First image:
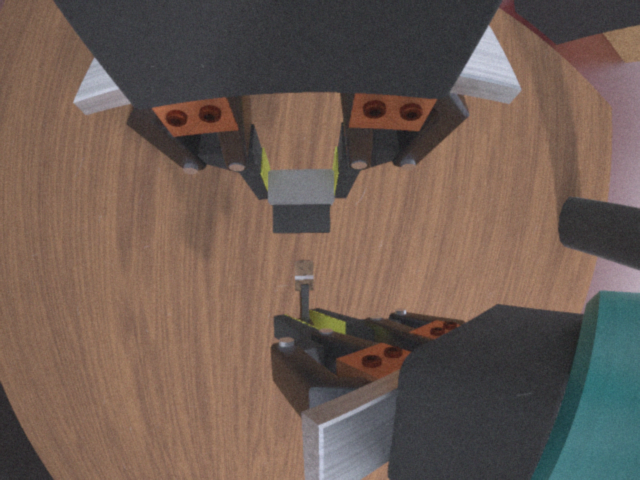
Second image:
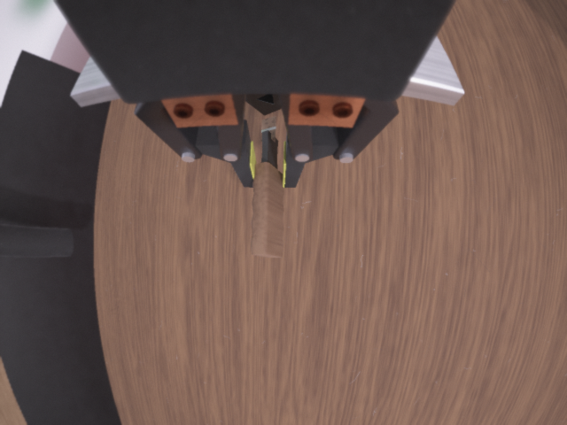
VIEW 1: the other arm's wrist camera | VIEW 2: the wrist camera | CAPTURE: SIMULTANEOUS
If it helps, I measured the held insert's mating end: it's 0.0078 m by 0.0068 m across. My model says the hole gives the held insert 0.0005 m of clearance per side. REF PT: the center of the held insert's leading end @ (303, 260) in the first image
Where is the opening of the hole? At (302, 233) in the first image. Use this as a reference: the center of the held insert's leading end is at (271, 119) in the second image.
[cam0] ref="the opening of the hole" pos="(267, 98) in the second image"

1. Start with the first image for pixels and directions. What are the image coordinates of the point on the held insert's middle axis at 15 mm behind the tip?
(303, 294)
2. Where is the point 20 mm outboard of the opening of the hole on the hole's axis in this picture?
(303, 281)
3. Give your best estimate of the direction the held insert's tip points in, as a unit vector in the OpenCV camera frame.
[-0.01, -1.00, -0.02]
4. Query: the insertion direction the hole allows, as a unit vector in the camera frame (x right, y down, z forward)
[-0.01, -1.00, -0.02]
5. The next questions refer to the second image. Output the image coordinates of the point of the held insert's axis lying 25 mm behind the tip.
(269, 164)
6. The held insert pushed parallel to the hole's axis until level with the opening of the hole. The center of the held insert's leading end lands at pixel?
(271, 102)
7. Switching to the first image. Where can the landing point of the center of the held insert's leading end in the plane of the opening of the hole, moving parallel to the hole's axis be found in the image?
(302, 233)
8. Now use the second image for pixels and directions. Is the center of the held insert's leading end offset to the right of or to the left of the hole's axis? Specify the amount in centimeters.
0.2 cm right
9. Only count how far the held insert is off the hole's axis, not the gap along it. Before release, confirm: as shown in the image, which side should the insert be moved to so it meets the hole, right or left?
Left
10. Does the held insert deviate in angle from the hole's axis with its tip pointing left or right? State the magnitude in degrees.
0°
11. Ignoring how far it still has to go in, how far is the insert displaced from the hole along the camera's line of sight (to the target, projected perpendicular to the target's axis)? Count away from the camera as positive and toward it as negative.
+3 mm
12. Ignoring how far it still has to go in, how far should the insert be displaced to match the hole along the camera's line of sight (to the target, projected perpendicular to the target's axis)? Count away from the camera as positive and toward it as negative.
-3 mm
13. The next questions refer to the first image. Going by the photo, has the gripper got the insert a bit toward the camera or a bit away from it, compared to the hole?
A bit away from the camera, 4 mm.
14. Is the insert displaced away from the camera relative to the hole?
Yes
